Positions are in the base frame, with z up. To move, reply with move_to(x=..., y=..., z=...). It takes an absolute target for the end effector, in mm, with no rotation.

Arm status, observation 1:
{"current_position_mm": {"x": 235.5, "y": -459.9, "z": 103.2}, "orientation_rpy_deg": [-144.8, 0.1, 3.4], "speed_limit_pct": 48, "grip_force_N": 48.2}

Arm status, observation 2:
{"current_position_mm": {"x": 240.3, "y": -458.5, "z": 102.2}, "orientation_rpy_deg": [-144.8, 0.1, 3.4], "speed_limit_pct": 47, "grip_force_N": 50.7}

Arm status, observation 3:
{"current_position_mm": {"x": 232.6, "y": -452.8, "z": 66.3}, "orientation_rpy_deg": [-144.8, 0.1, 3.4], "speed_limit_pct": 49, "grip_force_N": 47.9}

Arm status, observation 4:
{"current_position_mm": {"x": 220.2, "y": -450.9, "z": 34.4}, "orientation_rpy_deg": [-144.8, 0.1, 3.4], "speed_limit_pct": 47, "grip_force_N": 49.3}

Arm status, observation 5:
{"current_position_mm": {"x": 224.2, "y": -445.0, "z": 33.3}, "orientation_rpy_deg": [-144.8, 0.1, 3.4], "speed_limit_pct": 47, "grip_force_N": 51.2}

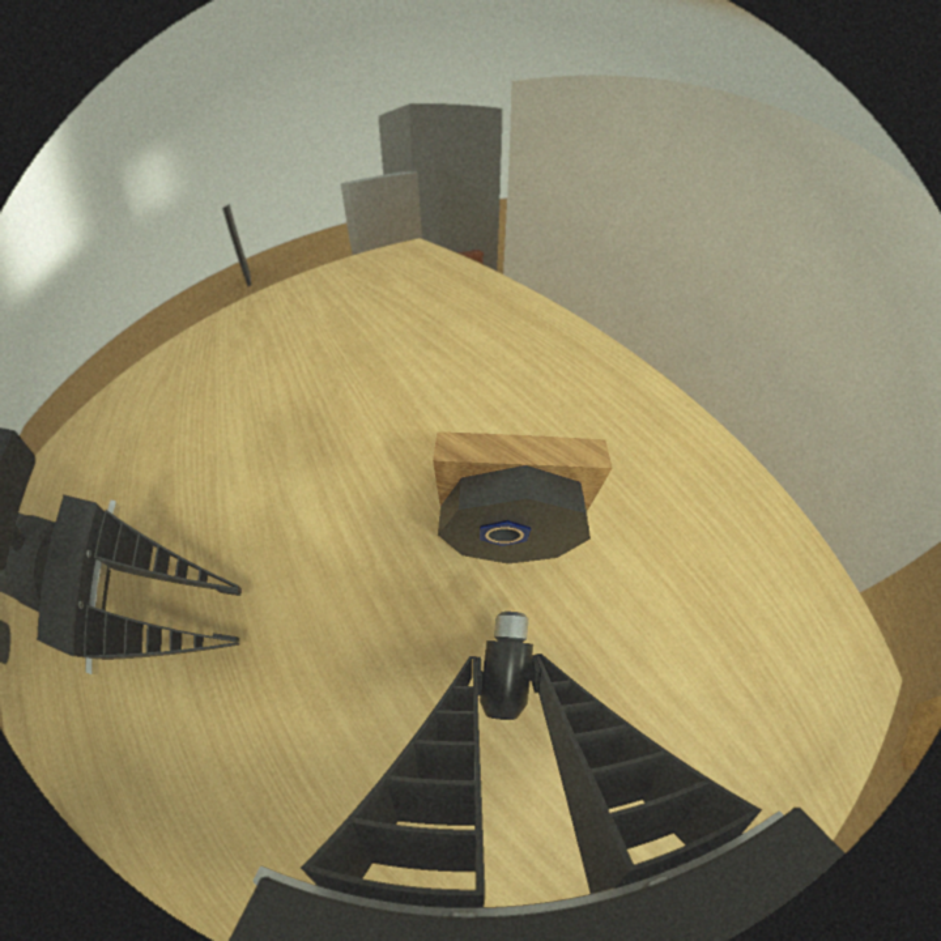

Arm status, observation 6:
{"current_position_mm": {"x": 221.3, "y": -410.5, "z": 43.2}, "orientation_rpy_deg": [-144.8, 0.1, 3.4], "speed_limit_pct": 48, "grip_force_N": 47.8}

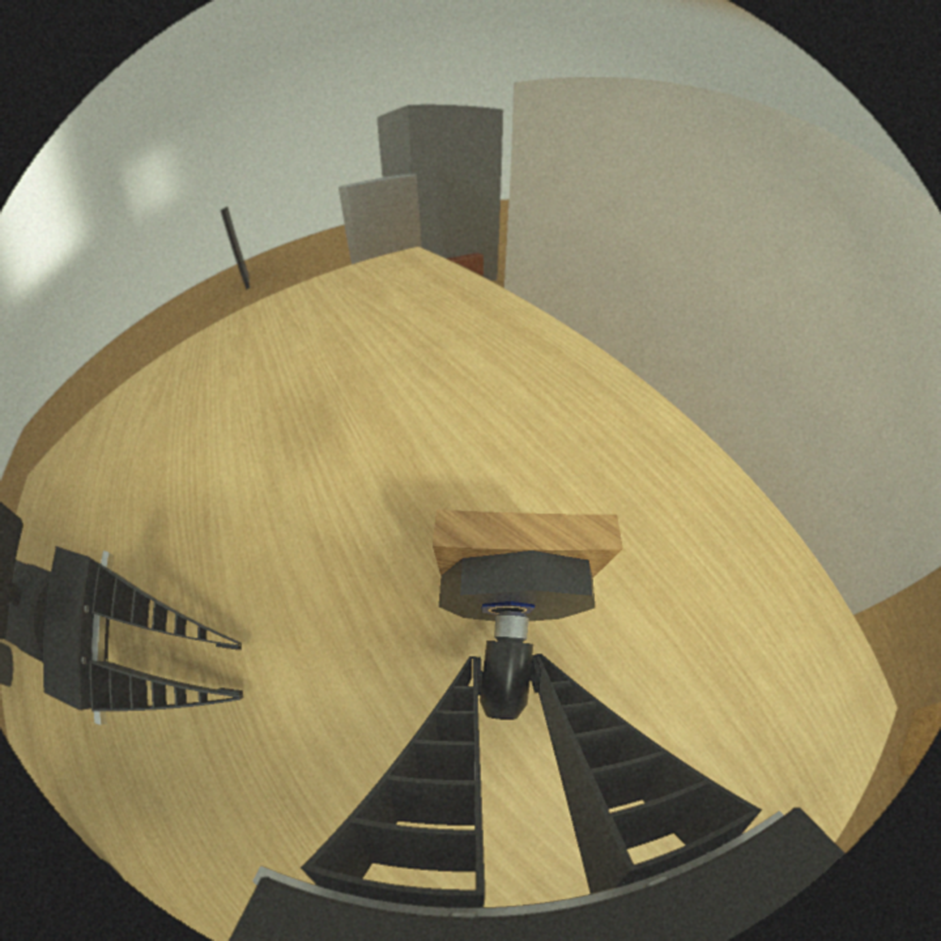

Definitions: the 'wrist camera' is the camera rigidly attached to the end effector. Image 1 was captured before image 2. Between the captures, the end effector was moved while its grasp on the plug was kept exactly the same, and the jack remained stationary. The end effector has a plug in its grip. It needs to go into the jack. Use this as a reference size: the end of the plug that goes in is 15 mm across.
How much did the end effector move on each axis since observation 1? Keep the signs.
{"x": -14.2, "y": 49.4, "z": -60.0}
